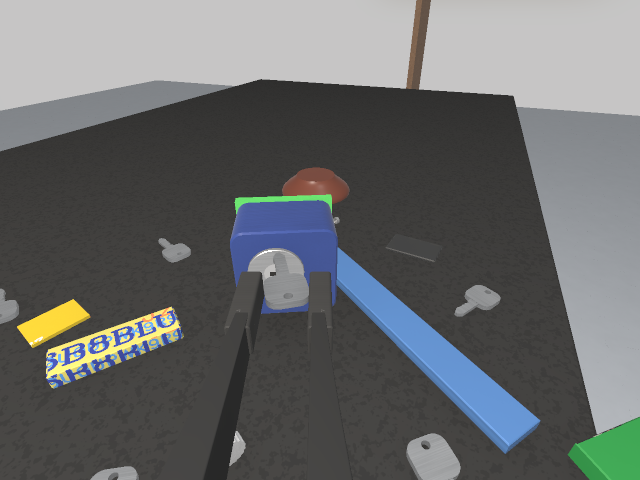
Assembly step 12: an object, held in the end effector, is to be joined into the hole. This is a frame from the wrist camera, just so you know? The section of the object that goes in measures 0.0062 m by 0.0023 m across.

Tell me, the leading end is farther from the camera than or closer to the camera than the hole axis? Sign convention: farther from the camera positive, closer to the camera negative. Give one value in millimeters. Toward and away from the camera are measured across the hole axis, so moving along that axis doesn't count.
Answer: -12

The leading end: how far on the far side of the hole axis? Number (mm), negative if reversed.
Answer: -12

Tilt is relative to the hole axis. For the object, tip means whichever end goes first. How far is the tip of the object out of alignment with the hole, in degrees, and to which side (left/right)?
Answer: 9 degrees, left

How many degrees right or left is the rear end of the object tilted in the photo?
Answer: 9° right.

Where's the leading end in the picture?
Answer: (277, 254)

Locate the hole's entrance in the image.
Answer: (276, 273)

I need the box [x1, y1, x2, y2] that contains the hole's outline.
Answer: [269, 271, 282, 276]

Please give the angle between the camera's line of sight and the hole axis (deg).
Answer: 37 degrees

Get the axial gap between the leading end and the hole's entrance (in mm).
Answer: 0 mm

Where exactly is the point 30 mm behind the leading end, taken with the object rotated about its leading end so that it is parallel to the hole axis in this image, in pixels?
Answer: (276, 294)

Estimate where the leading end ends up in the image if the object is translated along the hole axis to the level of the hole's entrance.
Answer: (277, 254)
